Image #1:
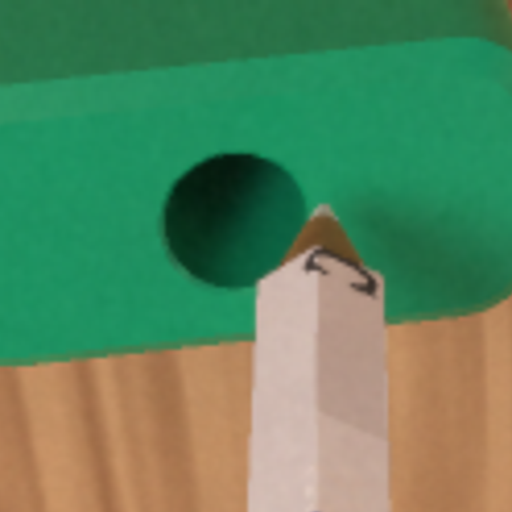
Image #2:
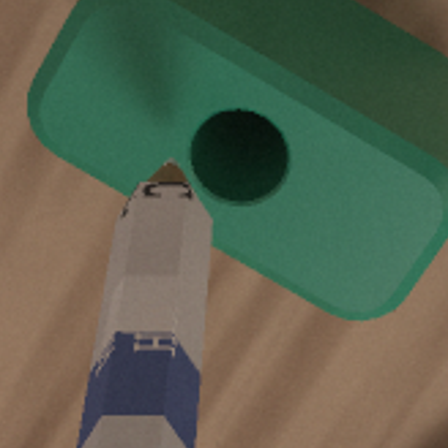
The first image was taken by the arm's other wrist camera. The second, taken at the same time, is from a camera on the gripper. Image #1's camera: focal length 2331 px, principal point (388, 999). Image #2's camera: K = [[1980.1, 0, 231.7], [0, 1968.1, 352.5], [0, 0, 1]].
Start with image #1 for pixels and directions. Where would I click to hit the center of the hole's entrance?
(236, 225)
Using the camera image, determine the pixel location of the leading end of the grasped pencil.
(323, 209)
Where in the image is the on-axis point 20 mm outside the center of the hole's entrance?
(262, 366)
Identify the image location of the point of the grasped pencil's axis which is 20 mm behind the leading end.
(322, 351)
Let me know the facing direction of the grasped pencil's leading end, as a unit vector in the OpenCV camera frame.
[-0.02, -0.72, 0.70]
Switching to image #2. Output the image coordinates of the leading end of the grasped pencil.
(171, 161)
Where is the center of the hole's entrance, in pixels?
(238, 157)
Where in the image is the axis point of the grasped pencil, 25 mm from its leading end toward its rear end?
(158, 265)
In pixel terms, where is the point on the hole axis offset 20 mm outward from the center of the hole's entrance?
(216, 222)
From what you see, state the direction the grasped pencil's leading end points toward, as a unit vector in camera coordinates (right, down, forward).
[0.02, -0.50, 0.87]
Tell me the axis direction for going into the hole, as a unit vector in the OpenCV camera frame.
[0.12, -0.43, 0.90]
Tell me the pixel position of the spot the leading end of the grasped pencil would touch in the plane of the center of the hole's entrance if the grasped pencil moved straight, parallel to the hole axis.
(177, 148)
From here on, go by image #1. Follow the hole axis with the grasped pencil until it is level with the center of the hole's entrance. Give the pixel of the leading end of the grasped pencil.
(316, 181)
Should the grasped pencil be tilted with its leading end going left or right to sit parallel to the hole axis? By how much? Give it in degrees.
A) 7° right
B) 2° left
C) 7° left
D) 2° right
C
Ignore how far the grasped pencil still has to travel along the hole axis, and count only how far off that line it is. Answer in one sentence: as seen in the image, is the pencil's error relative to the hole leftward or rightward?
Its error is rightward.
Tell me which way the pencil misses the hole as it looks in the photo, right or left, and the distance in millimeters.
Right, 6.6 millimeters
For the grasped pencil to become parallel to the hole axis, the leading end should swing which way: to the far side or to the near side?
Near side
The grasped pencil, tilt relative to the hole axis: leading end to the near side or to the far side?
Far side
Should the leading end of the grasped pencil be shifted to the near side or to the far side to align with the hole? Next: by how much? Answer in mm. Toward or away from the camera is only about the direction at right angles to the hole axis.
2.1 mm to the far side
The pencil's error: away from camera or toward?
Toward the camera.
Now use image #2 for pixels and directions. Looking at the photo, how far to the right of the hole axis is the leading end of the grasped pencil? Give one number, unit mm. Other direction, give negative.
-6.8
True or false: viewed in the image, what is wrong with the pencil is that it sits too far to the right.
False
